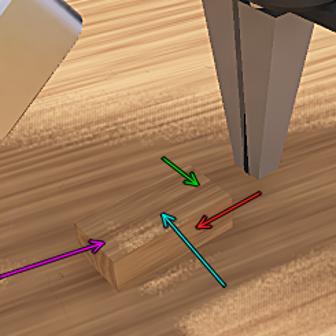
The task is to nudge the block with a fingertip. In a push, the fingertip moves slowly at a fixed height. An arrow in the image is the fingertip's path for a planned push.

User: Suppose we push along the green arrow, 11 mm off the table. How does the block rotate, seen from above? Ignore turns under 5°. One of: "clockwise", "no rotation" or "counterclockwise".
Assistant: clockwise
